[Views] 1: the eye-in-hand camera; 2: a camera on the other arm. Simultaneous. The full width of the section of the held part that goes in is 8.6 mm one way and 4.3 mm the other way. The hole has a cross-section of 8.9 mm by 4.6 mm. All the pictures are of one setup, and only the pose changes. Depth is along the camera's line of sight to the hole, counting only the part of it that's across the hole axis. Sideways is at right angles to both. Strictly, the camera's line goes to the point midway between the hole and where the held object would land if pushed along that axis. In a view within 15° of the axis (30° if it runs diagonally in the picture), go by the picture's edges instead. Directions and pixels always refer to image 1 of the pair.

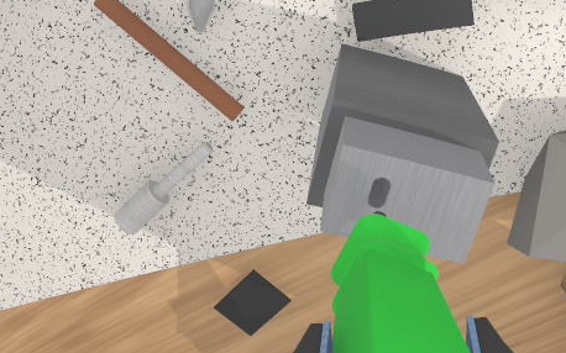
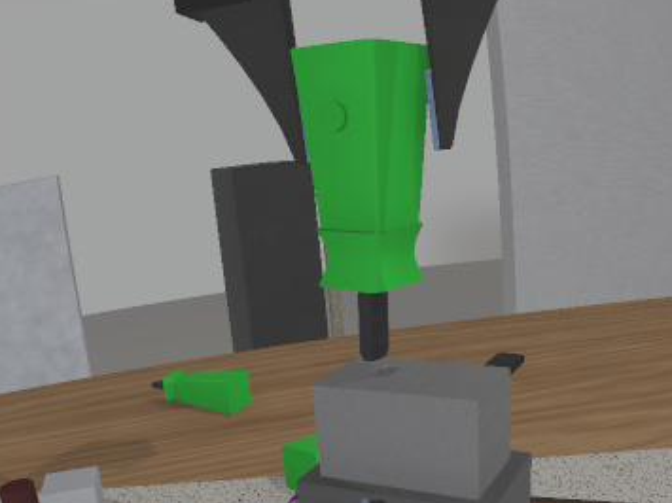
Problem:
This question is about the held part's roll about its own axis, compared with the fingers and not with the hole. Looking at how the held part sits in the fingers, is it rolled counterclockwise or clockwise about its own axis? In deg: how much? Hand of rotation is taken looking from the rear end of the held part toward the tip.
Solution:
clockwise, 29°
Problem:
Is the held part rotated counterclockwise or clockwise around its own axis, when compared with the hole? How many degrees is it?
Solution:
clockwise, 11°

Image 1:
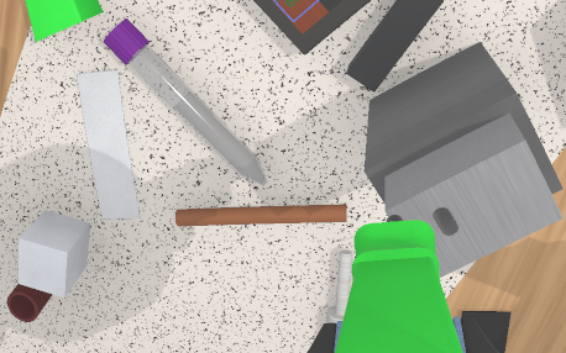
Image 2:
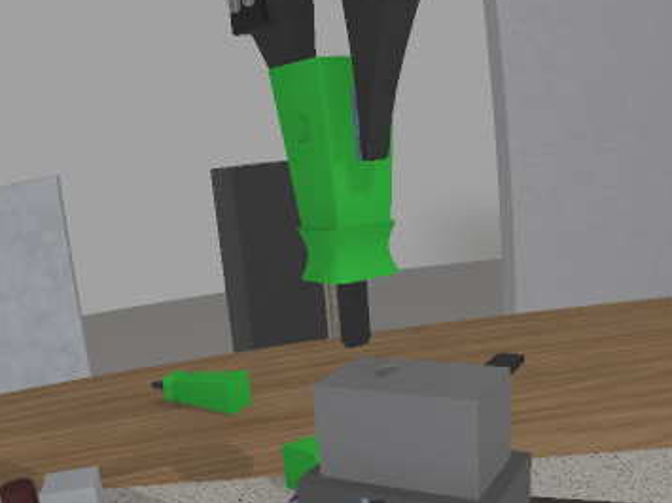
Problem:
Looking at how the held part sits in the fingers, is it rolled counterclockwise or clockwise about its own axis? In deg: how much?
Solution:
counterclockwise, 2°
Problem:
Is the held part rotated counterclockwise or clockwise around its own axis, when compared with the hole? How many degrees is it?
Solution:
clockwise, 25°

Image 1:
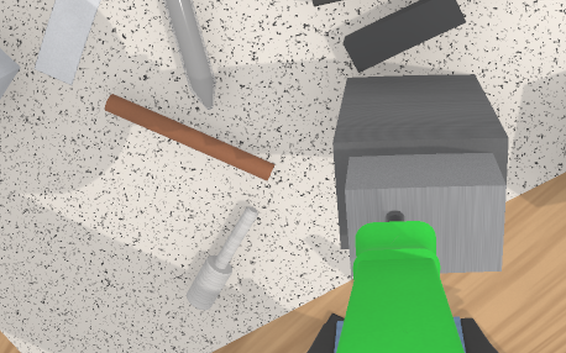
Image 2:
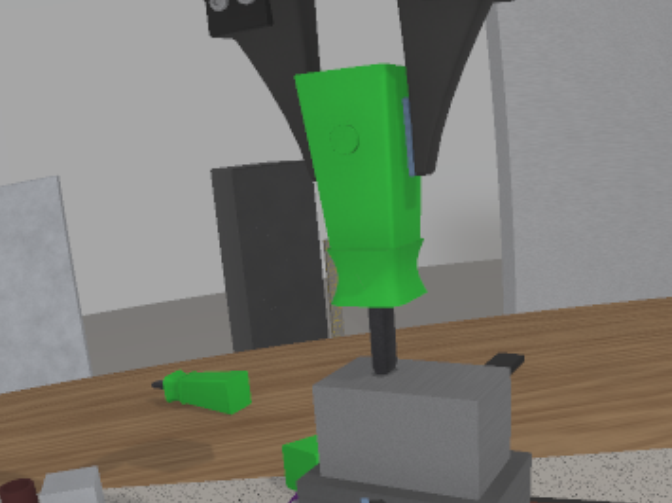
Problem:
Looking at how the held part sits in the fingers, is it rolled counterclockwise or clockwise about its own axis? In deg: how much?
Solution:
0°
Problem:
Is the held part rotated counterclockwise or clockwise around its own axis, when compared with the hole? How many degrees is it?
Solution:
0°

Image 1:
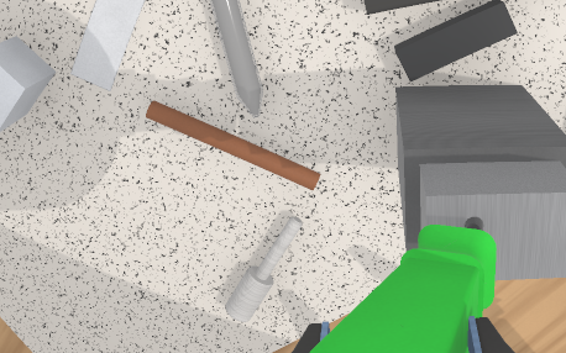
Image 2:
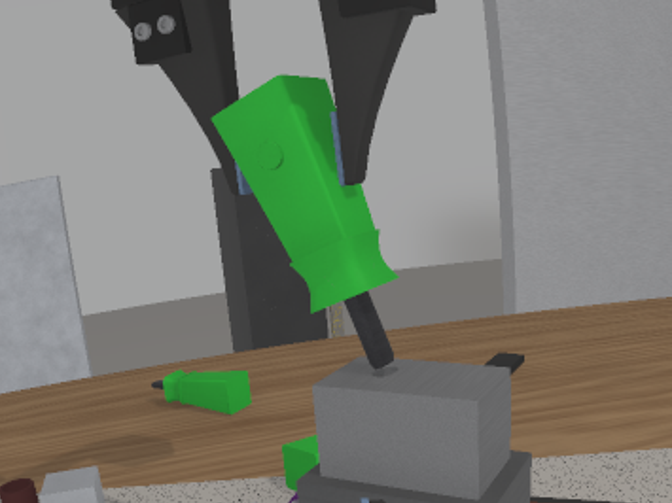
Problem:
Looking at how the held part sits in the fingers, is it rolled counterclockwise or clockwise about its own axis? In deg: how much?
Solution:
0°
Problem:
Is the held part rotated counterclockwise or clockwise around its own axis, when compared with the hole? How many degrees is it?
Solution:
0°

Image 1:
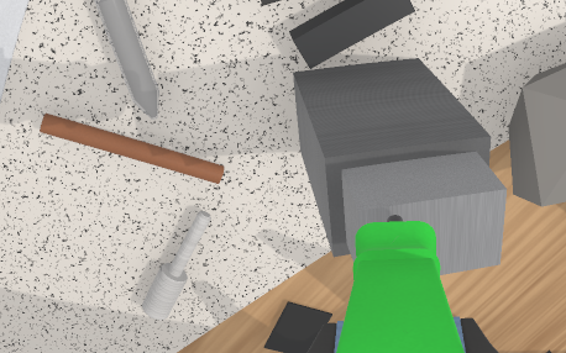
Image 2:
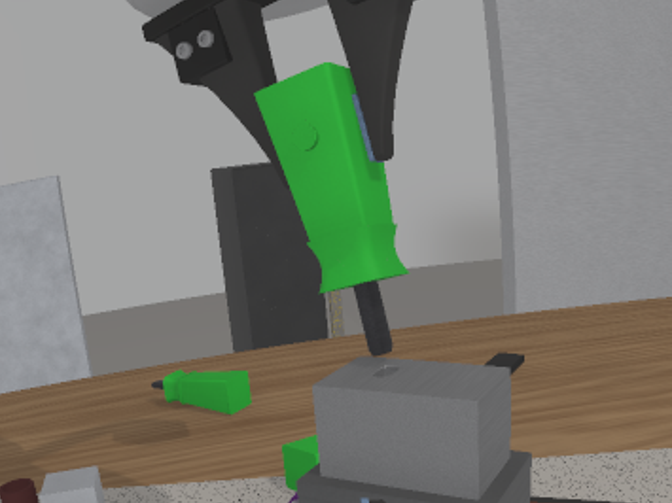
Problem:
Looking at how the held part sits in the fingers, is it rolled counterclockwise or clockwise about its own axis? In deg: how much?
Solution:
0°
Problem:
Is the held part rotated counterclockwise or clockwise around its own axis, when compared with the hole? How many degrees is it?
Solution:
0°

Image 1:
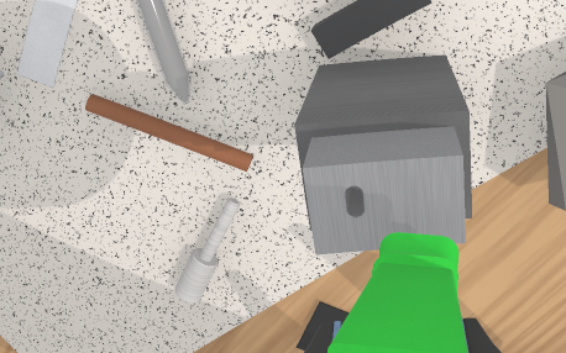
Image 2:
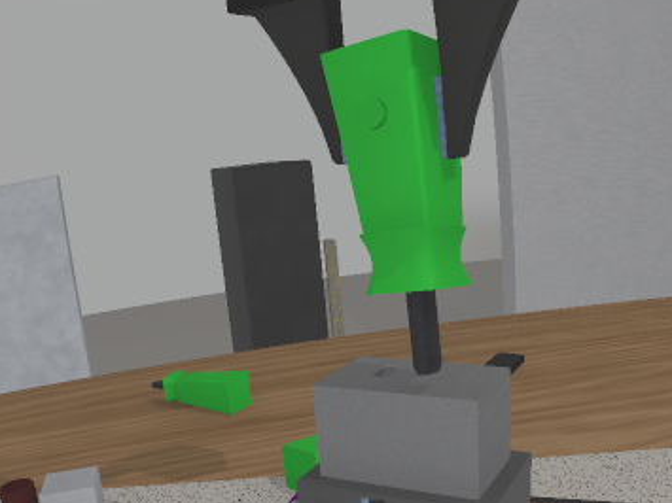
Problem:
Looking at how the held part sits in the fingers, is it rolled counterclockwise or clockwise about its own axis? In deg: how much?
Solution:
clockwise, 5°
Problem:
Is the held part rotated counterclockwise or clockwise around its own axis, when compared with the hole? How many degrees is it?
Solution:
clockwise, 7°
